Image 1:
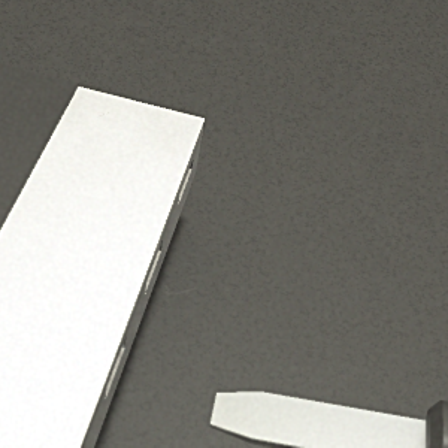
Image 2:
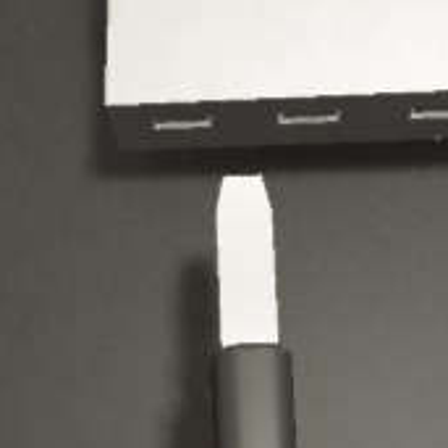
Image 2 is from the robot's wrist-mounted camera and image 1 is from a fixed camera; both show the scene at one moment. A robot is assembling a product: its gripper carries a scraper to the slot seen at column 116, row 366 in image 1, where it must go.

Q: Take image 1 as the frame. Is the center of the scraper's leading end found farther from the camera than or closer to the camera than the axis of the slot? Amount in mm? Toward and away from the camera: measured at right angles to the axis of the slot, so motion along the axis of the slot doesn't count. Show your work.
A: Image 1: tip at (213, 409), slot at (116, 366)
Image 2: tip at (241, 177), slot at (309, 117)
Let g be the gap along the axis, d the offset away from image 1's camera, and s the offset downward in image 1
s ≈ 2.6 mm
In image 1 it looks 19.5 mm out along the axis: 0.99 g + 0.12 d = 19.5
In image 2 it looks -13.8 mm across the axis (right is positive): 0.54 d - 0.84 s = -13.8
Solving: g = 22.3 mm, d = -21.5 mm
Answer: closer, 21.5 mm
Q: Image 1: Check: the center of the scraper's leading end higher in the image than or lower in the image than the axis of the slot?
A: lower
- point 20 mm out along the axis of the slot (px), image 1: (209, 394)
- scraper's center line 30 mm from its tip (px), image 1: (376, 438)
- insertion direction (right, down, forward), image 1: [-0.96, -0.24, 0.15]
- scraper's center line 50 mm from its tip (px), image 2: (252, 406)
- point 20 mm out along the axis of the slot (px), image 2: (307, 201)
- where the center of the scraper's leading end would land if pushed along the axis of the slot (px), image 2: (244, 75)
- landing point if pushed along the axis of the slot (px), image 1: (99, 376)
